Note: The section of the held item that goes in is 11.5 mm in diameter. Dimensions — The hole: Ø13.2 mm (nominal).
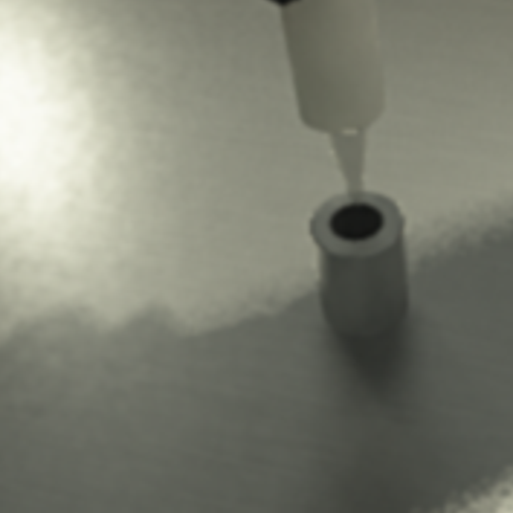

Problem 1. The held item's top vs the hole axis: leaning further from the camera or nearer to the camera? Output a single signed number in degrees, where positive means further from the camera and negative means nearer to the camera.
4
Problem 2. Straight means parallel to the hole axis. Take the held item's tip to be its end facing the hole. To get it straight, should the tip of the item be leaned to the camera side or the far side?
Lean it 4° to the far side.
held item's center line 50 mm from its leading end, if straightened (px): (340, 27)
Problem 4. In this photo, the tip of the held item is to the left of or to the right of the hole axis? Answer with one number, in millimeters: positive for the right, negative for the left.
0.7
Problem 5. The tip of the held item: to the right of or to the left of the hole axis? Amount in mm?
right, 0.7 mm
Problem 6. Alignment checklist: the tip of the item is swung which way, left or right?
right
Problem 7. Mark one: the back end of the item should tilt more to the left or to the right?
right
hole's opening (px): (356, 221)
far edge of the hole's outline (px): (354, 203)
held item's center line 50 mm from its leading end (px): (329, 21)
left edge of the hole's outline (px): (329, 224)
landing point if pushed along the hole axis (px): (359, 219)
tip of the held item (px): (357, 202)
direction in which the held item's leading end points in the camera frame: [0.07, 0.59, 0.81]
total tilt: 4 degrees
